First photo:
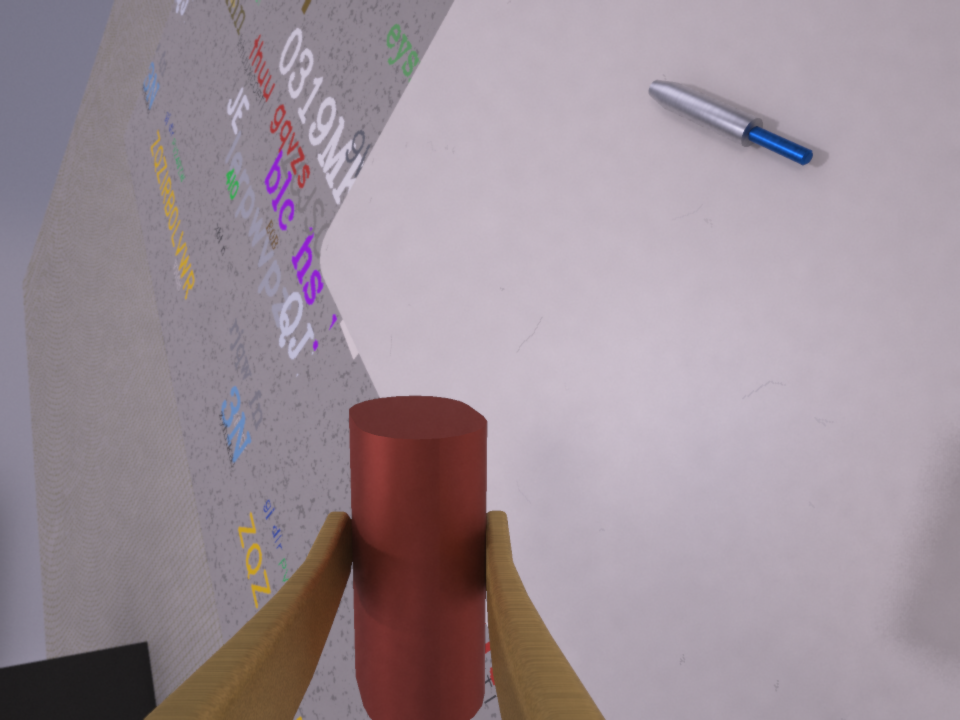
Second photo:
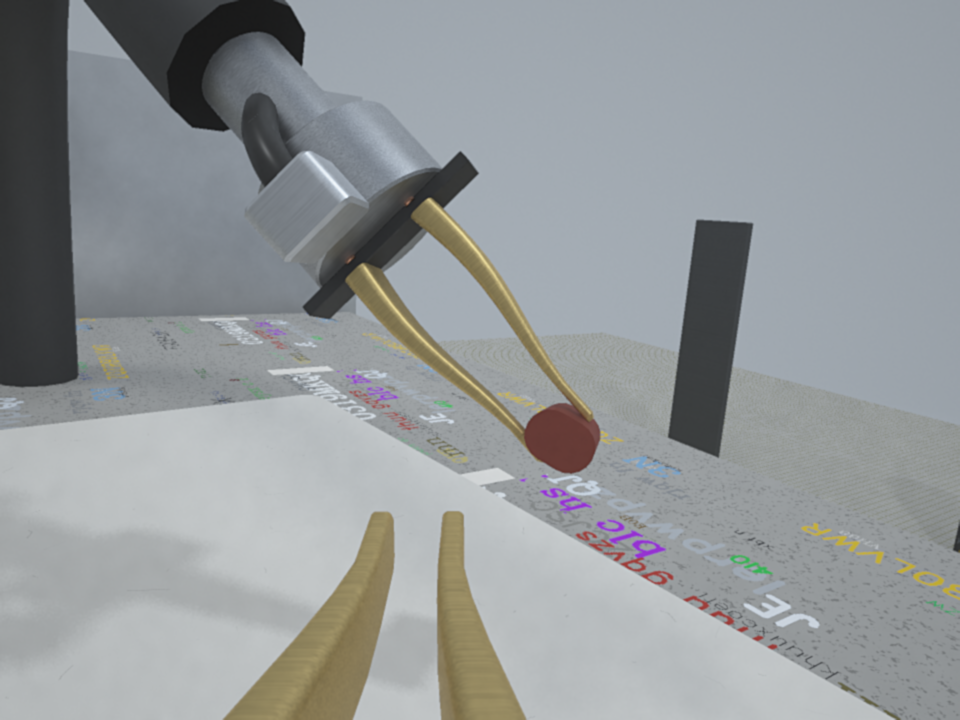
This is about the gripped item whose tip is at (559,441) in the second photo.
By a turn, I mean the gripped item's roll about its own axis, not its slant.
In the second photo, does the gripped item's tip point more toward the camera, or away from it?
Toward
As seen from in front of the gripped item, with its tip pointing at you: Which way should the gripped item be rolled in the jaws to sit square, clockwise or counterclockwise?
Clockwise
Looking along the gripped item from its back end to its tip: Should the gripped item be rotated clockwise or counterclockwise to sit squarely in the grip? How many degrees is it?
18 degrees counterclockwise
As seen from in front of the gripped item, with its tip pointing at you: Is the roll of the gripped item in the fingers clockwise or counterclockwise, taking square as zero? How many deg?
18 degrees counterclockwise
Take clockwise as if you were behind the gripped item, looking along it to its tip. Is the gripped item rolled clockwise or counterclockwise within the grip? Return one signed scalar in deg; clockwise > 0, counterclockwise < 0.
18
